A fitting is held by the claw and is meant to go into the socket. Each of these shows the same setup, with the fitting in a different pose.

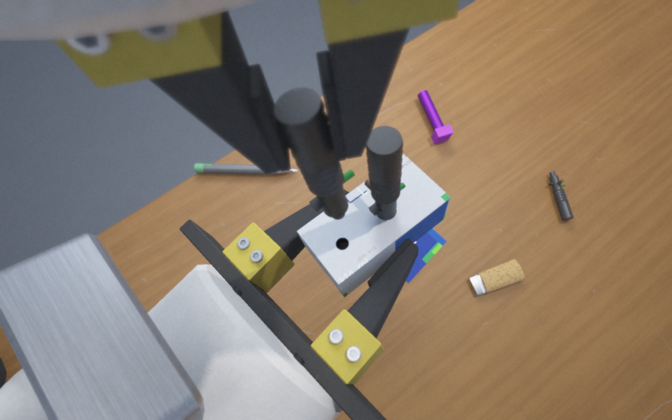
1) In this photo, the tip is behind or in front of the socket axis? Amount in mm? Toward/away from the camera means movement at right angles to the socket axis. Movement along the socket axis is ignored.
Behind, 0.7 mm
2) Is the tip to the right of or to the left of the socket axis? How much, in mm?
Right, 1.6 mm
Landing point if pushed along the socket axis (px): [346, 240]

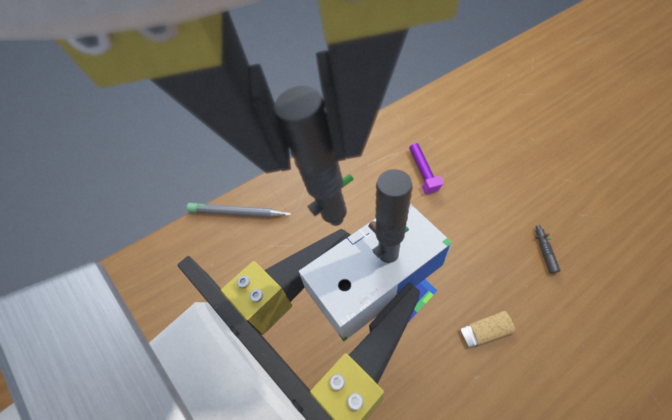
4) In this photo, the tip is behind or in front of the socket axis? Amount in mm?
Behind, 9.1 mm
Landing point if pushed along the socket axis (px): [342, 262]

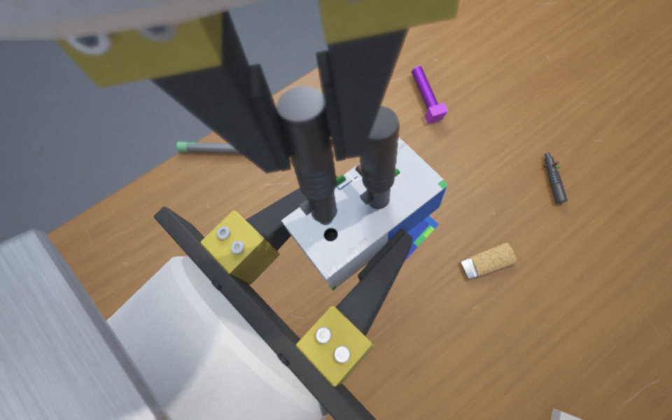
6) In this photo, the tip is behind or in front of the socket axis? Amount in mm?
Behind, 1.3 mm
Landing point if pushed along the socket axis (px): [330, 231]

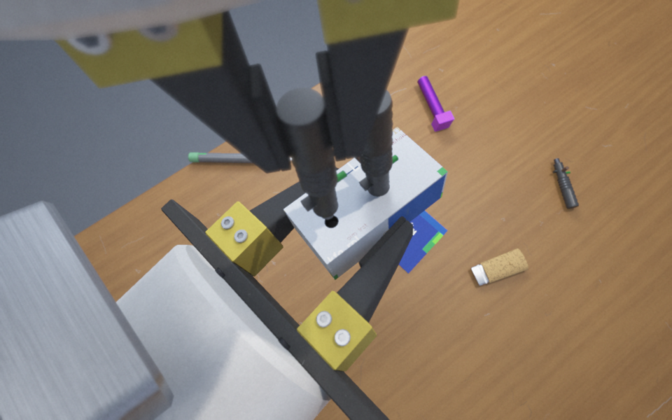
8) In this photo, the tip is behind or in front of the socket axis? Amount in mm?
In front, 1.9 mm
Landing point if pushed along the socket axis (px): [332, 226]

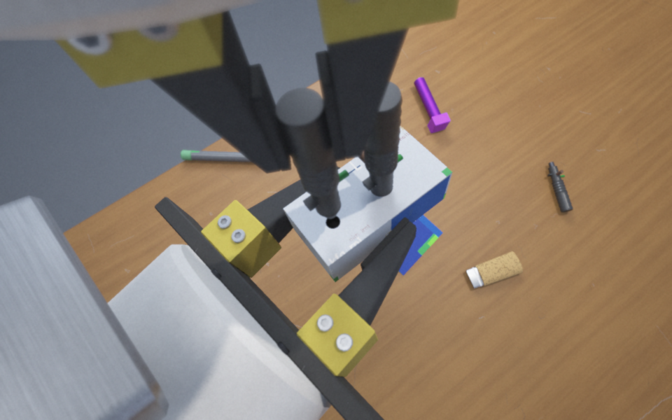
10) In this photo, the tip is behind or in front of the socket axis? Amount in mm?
0.0 mm
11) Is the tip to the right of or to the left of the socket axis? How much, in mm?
0.0 mm
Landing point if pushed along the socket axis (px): [333, 222]

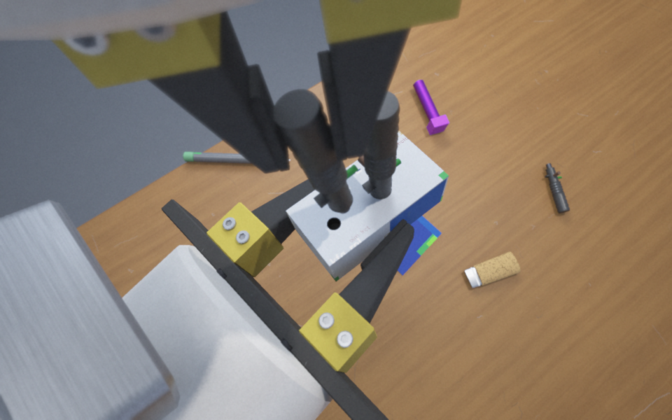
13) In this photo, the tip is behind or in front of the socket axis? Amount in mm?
In front, 1.0 mm
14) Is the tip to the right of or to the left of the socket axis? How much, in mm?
Right, 4.3 mm
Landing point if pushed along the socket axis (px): [346, 223]
